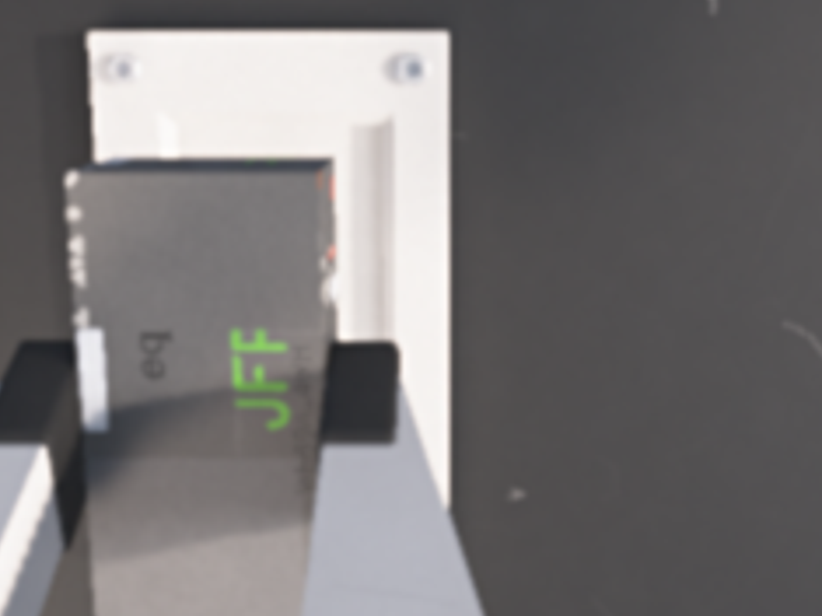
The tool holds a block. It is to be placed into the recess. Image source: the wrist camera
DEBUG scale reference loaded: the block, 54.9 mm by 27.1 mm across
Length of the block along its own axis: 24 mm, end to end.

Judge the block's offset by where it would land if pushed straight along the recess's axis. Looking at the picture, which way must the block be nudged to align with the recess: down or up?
Down

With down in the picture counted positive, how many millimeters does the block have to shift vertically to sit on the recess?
3 mm

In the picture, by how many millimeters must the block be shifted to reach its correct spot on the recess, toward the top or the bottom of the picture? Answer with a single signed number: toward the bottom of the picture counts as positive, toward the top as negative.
+3 mm
